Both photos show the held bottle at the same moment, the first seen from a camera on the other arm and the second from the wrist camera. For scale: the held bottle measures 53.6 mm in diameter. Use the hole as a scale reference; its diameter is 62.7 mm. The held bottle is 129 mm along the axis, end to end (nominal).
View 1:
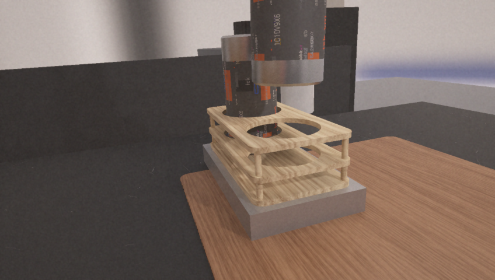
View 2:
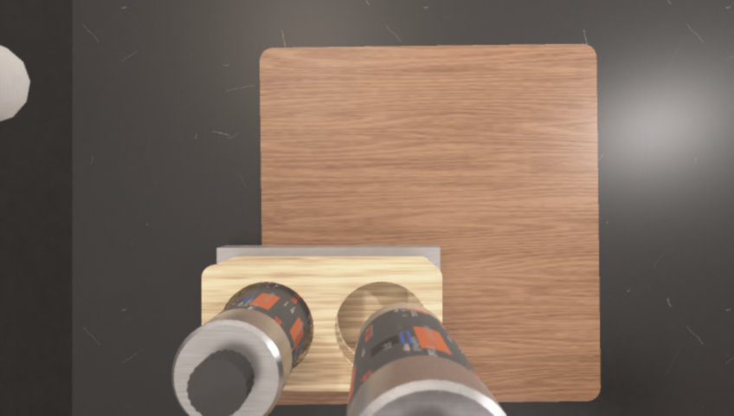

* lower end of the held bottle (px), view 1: (286, 82)
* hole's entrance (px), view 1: (282, 127)
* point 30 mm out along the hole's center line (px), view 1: (281, 91)
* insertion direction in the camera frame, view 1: [0.06, 0.95, 0.30]
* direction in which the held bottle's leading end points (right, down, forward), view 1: [0.03, 0.96, 0.28]
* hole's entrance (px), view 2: (381, 328)
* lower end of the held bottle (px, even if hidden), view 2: (403, 349)
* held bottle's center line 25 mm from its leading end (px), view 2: (406, 364)
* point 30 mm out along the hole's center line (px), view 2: (383, 344)
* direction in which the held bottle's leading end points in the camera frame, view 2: [0.01, 0.04, 1.00]
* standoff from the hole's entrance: 37.6 mm
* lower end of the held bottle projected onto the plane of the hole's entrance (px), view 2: (398, 329)
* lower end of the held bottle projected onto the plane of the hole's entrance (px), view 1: (287, 130)
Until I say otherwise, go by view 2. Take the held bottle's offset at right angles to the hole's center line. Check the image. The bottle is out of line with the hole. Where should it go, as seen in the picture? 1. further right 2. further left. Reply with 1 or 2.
2
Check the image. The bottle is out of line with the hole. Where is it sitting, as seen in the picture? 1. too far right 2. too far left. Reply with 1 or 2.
1
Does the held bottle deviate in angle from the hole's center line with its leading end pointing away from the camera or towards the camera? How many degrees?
2 degrees away
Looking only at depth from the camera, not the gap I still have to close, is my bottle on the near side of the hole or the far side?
It's on the far side.
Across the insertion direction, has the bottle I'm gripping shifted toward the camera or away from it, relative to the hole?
It has shifted away from the camera.
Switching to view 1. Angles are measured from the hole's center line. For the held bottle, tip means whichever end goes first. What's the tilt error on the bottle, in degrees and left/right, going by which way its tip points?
2° left
